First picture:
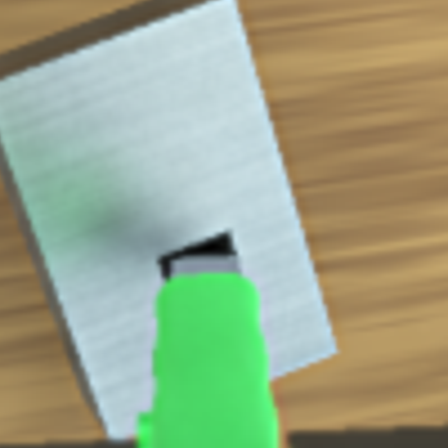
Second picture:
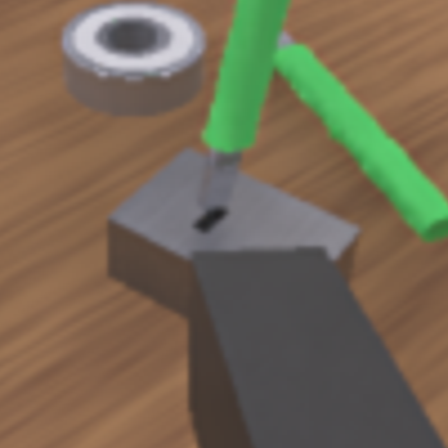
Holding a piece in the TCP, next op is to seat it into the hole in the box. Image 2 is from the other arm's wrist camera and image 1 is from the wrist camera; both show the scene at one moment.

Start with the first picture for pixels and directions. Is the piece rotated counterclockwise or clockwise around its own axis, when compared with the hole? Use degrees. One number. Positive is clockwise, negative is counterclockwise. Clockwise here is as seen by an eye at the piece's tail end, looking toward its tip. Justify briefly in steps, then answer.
Across its tip, its midline runs from (172, 268) to (239, 265)
Matched to the hole, that would run from (173, 276) to (238, 256)
So it's rolled about 15° clockwise
Answer: +15
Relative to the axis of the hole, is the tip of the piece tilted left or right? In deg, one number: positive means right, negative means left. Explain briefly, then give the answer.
Tip at (205, 266)
30 mm back along its center line: (210, 381)
If it were straight, that would be at (311, 357)
The difference has a component of 96.0 px left
At about 12.7 px/mm, that's 96.0 / 12.7 = 7.6 mm
Its tail end leans asin(7.6 / 30) = 15° that way, so its tip points right
Answer: +15
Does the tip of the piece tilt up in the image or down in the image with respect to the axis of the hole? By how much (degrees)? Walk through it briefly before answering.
Tip at (205, 266)
30 mm back along its center line: (210, 381)
If it were straight, that would be at (311, 357)
The difference has a component of 20.3 px down in the image
At about 12.69 px/mm, that's 20.3 / 12.69 = 1.6 mm
Its tail end leans asin(1.6 / 30) = 3° that way, so its tip points up in the image
Answer: up, 3°
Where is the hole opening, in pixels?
(197, 258)
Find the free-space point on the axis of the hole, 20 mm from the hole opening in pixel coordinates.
(260, 313)
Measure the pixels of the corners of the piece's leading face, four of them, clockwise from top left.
(171, 258), (239, 255), (239, 274), (172, 277)
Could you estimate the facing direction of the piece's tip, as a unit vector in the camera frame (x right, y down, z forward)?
[0.00, -0.41, 0.91]
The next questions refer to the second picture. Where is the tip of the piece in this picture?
(212, 204)
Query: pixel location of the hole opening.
(211, 218)
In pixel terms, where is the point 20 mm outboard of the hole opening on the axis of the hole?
(218, 123)
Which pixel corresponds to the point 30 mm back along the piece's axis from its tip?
(254, 38)
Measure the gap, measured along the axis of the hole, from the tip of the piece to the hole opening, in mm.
3.1 mm
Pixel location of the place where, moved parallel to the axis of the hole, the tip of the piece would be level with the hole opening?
(211, 218)
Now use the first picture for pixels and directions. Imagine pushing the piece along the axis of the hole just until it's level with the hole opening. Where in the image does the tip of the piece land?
(197, 259)
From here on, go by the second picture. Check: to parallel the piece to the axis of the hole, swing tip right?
yes
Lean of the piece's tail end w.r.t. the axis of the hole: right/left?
right
